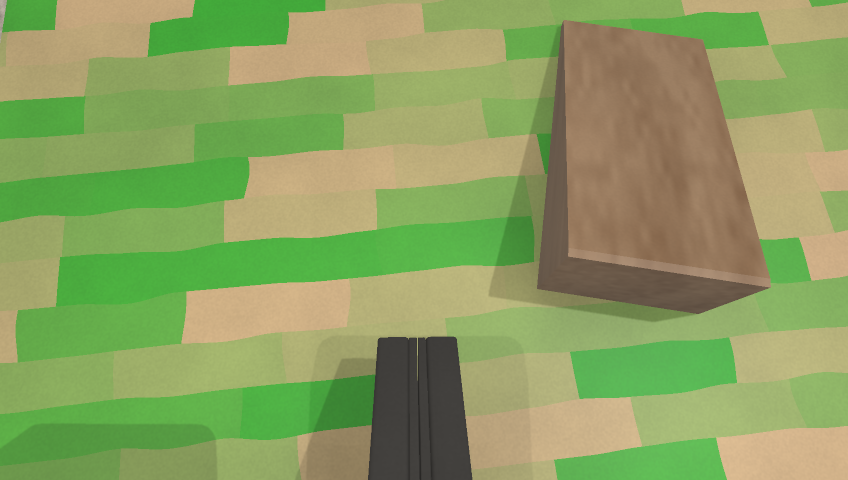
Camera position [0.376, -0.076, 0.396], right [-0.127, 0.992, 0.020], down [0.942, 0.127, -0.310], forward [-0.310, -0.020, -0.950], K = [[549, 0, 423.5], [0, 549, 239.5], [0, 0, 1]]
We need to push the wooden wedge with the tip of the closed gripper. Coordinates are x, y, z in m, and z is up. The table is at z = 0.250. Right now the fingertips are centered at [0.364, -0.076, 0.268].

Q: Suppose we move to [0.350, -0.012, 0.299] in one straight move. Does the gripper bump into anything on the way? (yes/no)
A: no

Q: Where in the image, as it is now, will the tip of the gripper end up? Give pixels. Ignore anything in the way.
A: [786, 319]

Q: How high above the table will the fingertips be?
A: 0.049 m

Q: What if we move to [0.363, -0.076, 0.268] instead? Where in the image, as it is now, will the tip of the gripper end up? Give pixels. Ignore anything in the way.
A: [418, 360]

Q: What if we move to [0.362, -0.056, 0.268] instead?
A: [504, 366]
